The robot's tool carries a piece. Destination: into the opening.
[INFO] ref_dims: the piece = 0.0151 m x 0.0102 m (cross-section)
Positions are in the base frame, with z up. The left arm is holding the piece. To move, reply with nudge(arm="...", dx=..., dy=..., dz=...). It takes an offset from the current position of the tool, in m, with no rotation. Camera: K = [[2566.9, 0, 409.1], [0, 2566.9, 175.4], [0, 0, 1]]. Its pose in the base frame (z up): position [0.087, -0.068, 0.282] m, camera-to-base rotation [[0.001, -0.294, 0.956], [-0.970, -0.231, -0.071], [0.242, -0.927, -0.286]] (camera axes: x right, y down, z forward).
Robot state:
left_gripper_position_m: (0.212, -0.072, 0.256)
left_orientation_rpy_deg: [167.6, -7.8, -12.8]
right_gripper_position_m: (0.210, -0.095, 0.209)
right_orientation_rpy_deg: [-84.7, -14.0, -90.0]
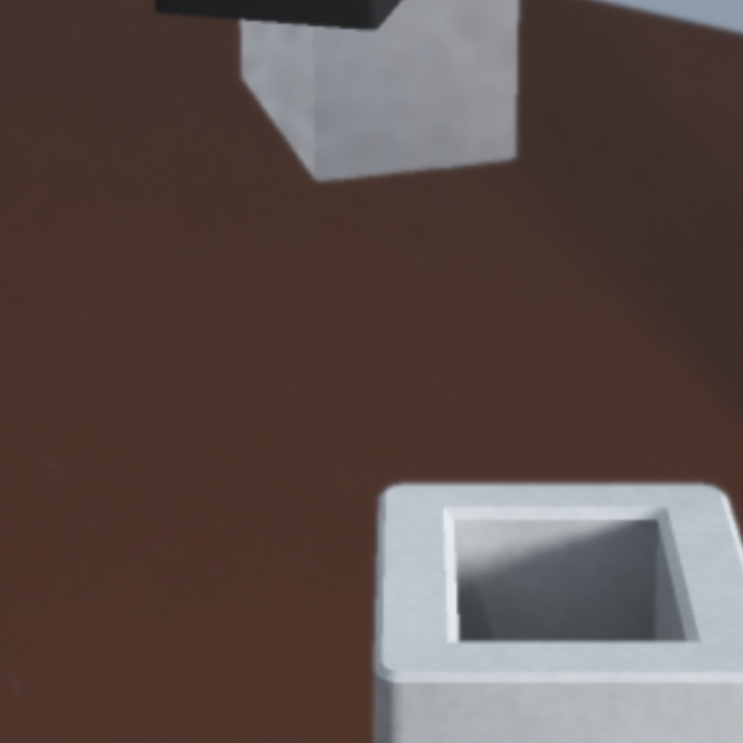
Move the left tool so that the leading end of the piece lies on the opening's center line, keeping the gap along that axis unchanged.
nudge(arm="left", dx=0.000, dy=-0.010, dz=0.002)

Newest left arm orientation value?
[167.6, -7.8, -12.8]

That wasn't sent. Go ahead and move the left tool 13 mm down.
nudge(arm="left", dx=0.000, dy=0.000, dz=-0.013)
